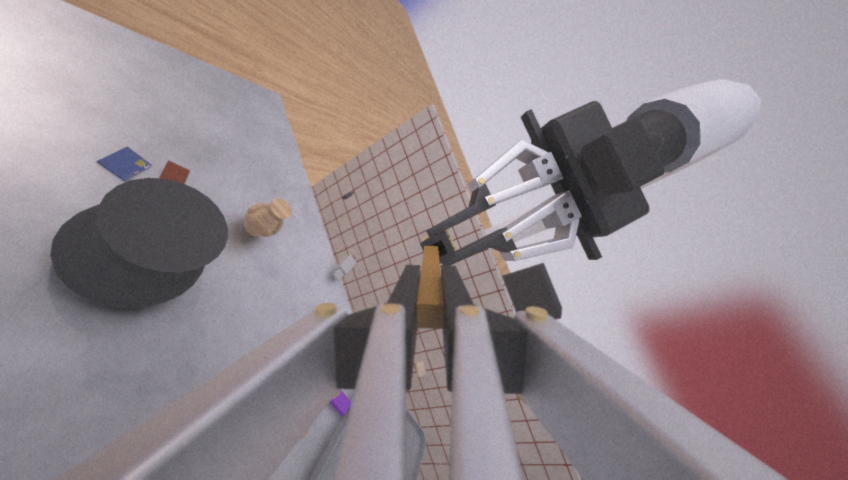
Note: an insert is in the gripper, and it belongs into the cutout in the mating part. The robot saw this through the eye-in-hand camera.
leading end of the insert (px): [430, 252]
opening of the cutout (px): [437, 249]
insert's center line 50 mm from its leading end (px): [430, 280]
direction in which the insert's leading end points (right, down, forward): [0.03, -0.19, 0.98]
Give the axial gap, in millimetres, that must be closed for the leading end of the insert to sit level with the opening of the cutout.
Hard to tell when looking along the axis: roughly 0 to 18 mm. A side view would settle it.
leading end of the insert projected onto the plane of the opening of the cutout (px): [431, 251]
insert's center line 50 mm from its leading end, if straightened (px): [424, 264]
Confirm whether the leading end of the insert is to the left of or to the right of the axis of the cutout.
left
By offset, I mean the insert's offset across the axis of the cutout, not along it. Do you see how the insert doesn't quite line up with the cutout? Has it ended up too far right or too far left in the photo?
It's ended up too far left.
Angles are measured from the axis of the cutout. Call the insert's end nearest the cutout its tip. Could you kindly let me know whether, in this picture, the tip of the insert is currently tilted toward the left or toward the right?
The tip is tilted toward the left.
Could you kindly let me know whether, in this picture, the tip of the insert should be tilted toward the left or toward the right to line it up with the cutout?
The tip should be tilted toward the right.
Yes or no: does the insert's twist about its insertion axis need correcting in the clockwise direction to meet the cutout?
No
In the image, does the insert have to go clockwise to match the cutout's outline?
No.
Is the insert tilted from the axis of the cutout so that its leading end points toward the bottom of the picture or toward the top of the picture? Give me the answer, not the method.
up
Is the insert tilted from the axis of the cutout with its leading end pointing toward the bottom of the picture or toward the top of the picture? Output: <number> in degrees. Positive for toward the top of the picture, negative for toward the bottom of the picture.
8
